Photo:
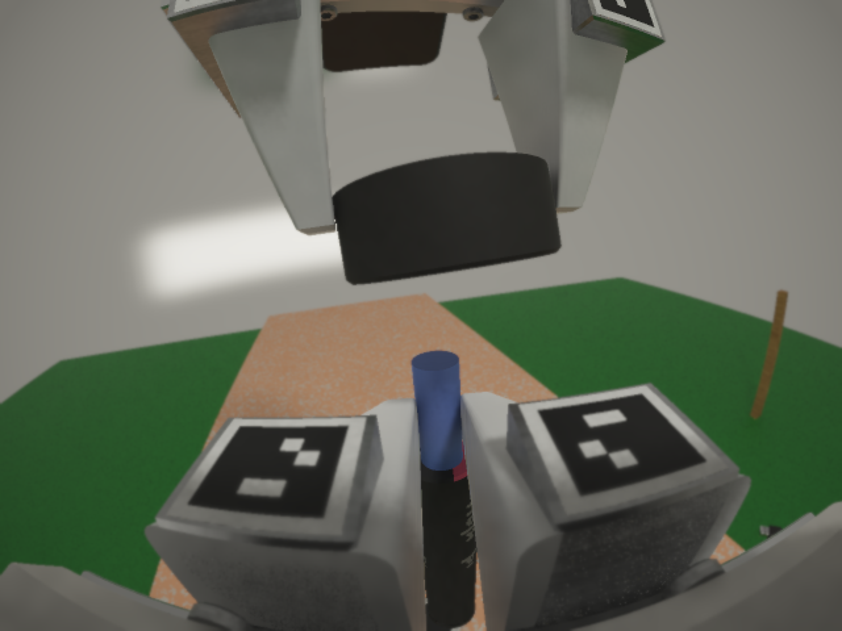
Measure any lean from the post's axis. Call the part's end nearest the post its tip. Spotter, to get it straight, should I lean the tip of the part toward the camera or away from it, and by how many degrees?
Away from the camera, 8°
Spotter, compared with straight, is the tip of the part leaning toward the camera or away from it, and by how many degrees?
Toward the camera, 8°
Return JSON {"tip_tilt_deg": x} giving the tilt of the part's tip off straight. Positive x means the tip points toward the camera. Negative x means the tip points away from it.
{"tip_tilt_deg": 8}
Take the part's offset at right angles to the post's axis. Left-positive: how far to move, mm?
4.4 mm
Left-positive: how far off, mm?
-4.4 mm
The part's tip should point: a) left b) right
a
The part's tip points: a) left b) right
b
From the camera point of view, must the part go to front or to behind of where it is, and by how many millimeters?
To behind, 1.3 mm
